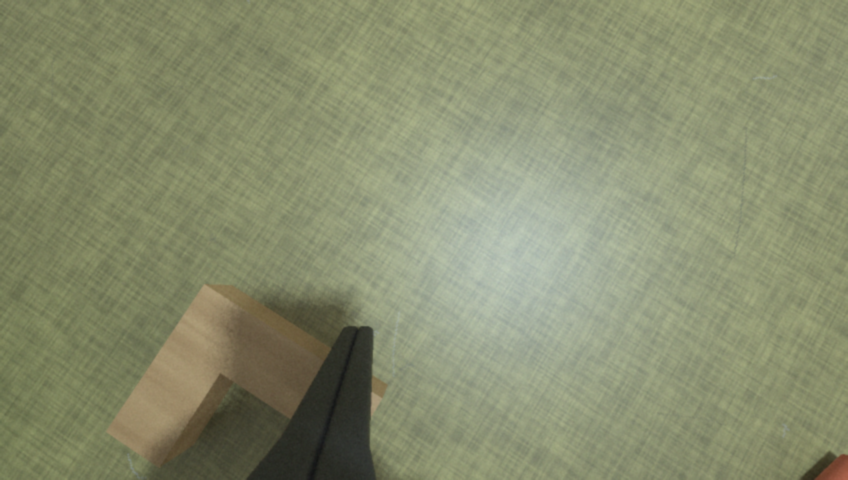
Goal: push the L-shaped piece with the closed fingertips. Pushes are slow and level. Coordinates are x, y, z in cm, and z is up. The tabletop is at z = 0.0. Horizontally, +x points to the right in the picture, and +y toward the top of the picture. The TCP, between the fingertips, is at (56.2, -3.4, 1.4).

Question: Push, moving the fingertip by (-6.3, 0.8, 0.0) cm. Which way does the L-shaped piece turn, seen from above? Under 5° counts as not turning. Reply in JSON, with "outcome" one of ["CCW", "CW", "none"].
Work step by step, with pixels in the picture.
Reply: The push goes from (358, 331) to (190, 310).
In the picture, it goes mostly left.
The center of mass is at (250, 373).
The push's line passes above the center of mass.
Pushing left, above the center of mass, turns it counterclockwise.
Answer: {"outcome": "CCW"}

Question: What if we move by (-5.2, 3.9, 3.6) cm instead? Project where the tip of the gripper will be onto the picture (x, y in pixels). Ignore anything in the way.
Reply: (169, 209)
